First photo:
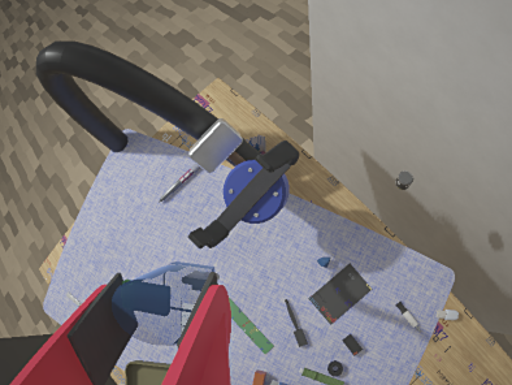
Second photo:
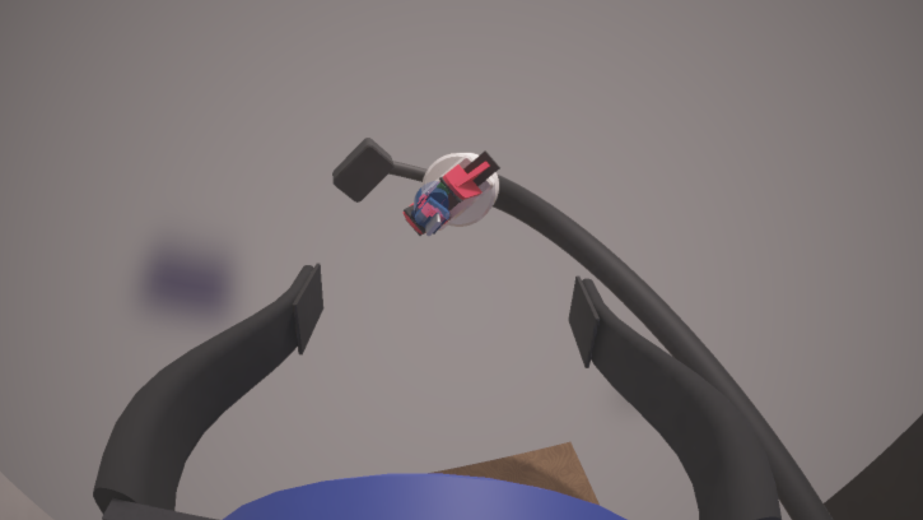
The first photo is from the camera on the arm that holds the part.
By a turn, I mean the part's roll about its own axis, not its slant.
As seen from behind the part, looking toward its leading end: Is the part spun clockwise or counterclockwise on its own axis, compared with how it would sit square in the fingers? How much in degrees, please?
8 deg clockwise

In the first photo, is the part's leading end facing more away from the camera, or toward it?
Away

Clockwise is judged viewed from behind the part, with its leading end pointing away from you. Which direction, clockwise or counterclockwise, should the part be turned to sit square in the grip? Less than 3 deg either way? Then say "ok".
Counterclockwise

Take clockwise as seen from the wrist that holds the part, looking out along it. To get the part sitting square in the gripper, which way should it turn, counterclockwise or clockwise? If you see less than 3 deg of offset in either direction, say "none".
Counterclockwise
